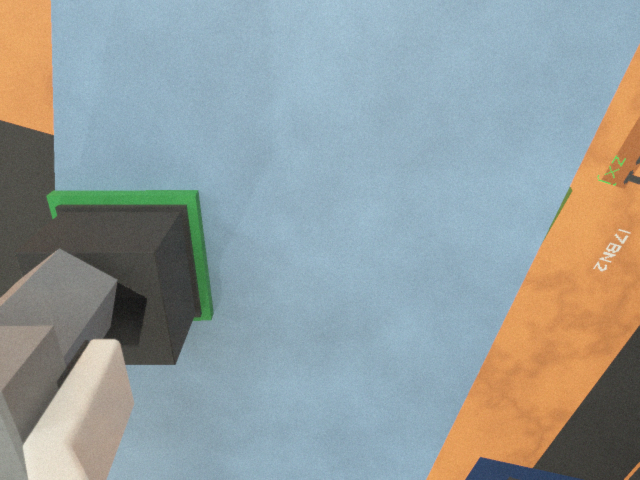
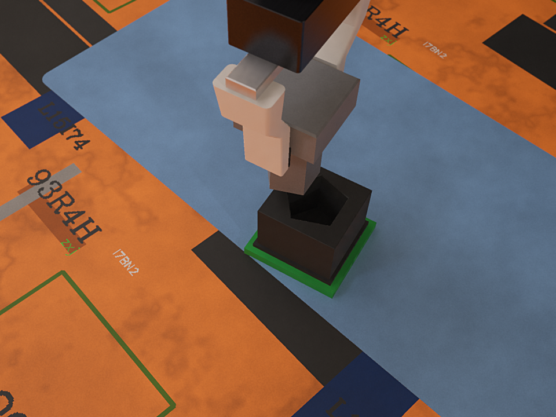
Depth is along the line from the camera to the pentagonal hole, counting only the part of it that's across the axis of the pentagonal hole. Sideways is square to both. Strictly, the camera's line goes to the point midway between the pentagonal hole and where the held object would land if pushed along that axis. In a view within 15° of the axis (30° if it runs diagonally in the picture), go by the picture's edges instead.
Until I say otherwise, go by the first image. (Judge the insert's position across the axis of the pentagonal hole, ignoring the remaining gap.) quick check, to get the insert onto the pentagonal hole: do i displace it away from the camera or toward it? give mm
away from the camera, 12.8 mm
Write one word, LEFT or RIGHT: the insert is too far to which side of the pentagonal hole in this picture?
LEFT
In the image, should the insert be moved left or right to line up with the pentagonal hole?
Right
